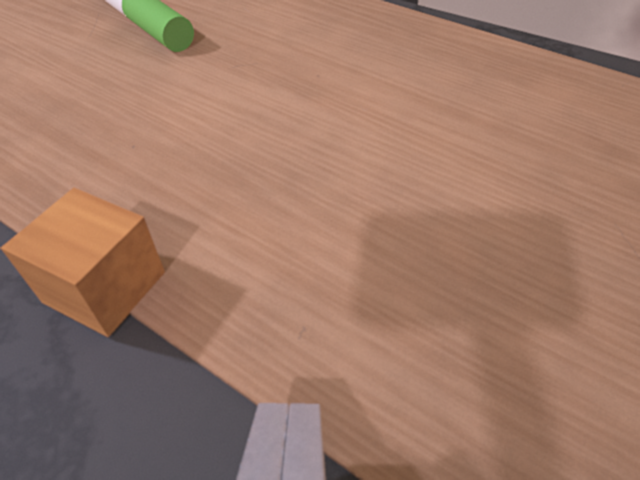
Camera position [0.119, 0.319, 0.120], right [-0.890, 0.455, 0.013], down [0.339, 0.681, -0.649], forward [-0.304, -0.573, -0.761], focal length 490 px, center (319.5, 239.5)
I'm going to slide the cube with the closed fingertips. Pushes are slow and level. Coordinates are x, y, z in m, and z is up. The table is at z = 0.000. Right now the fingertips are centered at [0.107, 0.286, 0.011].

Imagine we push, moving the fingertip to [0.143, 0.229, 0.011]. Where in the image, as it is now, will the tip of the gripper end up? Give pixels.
[70, 306]

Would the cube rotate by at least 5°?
Yes
